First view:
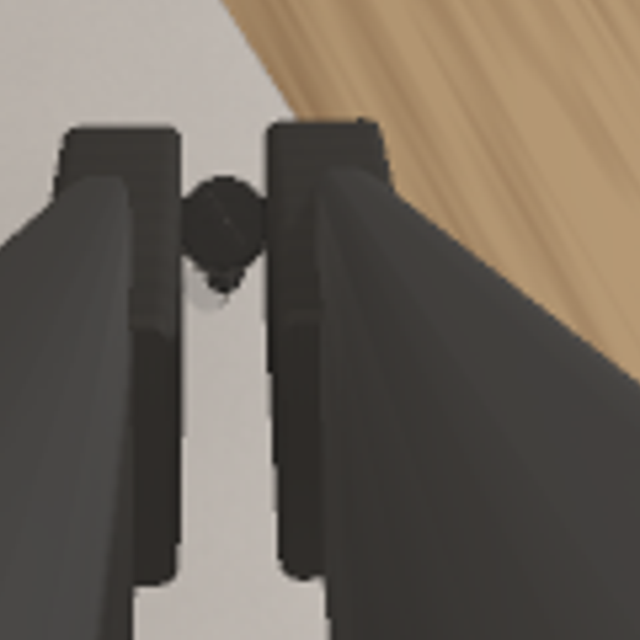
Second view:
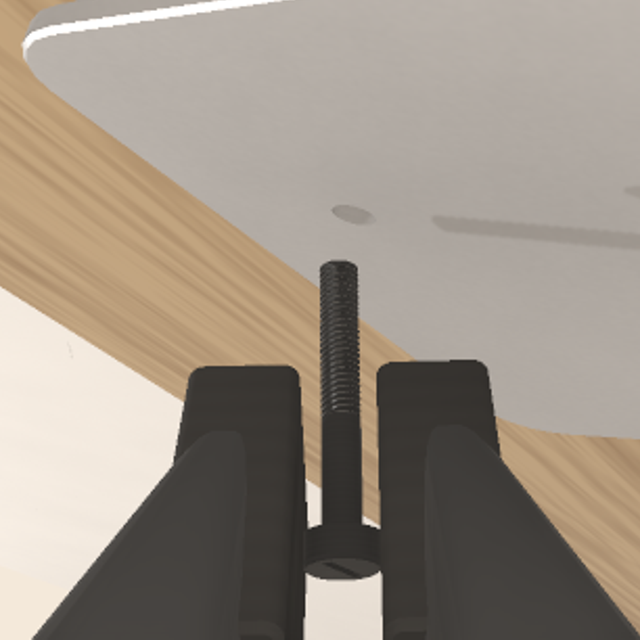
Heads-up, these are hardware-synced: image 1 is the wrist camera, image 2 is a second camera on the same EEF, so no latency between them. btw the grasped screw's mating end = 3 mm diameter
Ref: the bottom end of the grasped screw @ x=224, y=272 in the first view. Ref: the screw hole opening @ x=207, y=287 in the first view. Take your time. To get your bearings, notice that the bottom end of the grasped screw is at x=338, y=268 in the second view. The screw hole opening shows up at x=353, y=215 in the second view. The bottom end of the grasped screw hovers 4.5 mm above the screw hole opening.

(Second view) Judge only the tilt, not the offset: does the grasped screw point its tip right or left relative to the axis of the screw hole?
left
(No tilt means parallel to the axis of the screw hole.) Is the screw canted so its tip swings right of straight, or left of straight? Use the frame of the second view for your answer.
Left
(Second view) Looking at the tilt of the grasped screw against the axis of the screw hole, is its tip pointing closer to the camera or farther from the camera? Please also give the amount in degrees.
farther, 9.0 degrees
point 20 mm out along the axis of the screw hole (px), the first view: x=283, y=211
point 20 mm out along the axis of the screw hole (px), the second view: x=287, y=464
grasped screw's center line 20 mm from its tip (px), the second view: x=342, y=526
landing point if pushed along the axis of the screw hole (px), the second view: x=353, y=214
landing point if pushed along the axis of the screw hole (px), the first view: x=208, y=288
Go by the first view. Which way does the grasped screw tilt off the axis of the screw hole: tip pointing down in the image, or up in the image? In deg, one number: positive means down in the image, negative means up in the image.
-7.5
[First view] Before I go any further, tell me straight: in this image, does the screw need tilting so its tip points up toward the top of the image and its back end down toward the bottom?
No
